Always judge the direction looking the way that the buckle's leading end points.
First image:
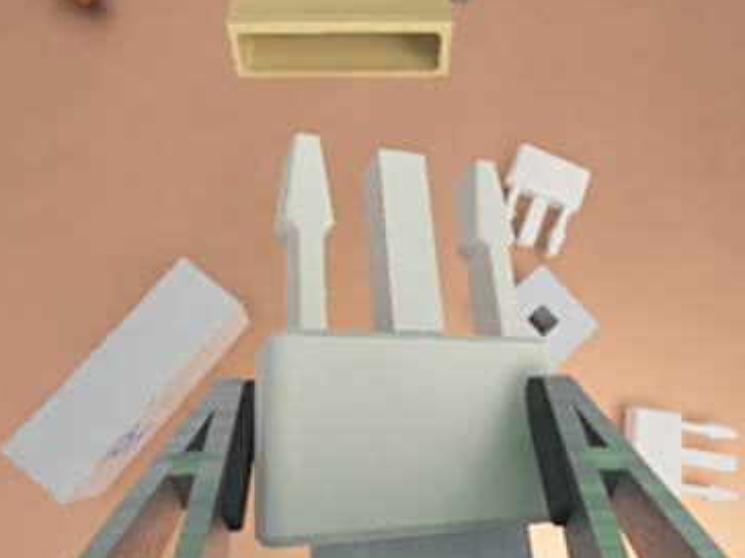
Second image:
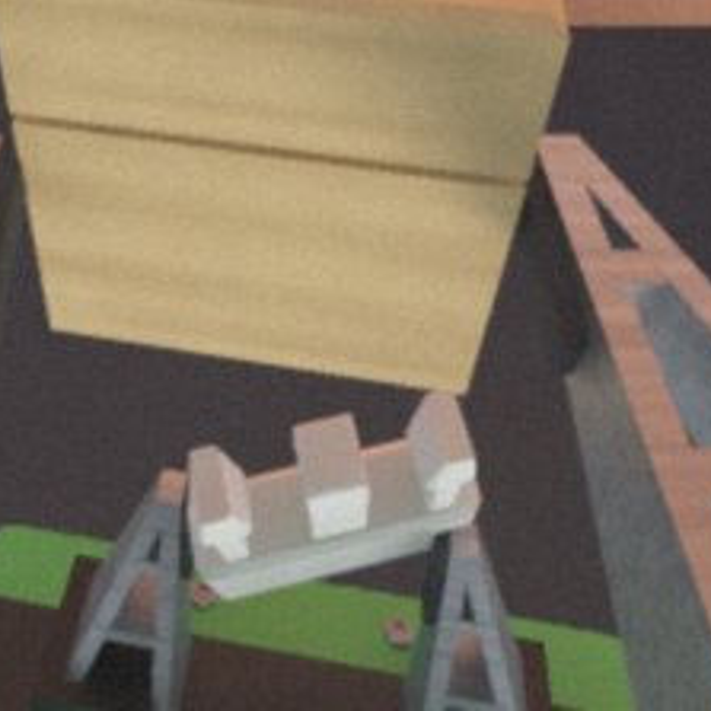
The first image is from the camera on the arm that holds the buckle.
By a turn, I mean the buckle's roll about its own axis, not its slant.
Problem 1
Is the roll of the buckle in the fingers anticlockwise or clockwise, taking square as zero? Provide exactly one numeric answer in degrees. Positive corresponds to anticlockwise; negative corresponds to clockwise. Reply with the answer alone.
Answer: -20
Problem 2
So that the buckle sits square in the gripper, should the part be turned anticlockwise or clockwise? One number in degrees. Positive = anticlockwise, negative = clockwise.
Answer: 20
